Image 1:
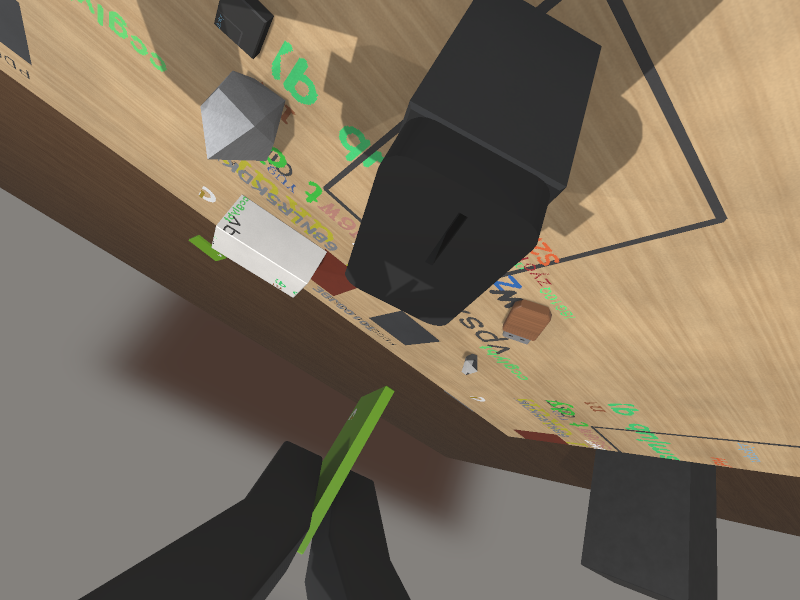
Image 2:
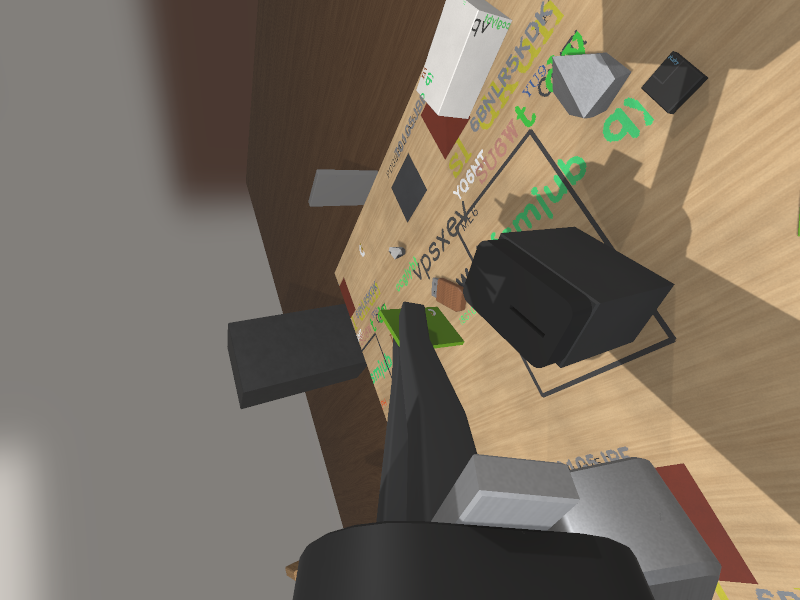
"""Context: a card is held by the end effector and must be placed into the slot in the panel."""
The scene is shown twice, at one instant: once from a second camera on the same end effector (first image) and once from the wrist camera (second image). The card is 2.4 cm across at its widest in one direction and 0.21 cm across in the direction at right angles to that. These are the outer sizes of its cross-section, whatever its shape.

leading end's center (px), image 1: (376, 393)
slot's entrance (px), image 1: (444, 241)
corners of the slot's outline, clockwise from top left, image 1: (458, 212), (468, 217), (432, 265), (424, 261)
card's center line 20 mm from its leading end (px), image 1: (327, 476)
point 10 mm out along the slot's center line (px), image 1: (431, 271)
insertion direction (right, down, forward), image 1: [0.37, -0.81, 0.46]
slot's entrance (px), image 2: (526, 320)
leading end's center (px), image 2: (449, 324)
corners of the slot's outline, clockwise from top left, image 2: (510, 304), (545, 334), (543, 338), (509, 308)
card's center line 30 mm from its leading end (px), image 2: (394, 329)
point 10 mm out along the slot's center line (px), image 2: (511, 324)
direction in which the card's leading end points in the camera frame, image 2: [0.84, -0.03, 0.53]
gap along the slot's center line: 41.0 mm
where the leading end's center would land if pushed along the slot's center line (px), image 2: (513, 310)
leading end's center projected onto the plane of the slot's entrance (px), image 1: (434, 260)
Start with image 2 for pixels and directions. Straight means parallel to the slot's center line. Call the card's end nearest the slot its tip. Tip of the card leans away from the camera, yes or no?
Yes
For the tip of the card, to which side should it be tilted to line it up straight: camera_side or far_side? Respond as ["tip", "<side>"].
["tip", "camera_side"]
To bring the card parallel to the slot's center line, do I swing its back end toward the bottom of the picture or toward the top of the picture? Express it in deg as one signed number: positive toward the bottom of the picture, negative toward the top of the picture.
6
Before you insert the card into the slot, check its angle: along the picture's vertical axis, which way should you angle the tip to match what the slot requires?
Up
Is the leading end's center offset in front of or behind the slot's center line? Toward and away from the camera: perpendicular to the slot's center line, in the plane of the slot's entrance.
behind
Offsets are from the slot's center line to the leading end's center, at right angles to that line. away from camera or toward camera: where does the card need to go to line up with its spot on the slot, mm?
toward camera, 6.8 mm
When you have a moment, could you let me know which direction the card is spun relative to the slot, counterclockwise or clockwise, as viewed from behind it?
Clockwise
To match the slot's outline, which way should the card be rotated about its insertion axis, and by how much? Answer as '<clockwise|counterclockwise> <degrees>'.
counterclockwise 3
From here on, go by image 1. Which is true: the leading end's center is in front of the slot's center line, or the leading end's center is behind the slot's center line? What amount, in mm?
behind, 9.4 mm
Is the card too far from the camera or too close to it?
Too far from the camera, by 9.4 mm.
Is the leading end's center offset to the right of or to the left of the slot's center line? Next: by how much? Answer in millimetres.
left, 0.5 mm
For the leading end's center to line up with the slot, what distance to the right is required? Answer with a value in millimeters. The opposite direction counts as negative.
0.5
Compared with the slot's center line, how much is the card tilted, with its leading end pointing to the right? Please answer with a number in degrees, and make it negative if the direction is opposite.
7
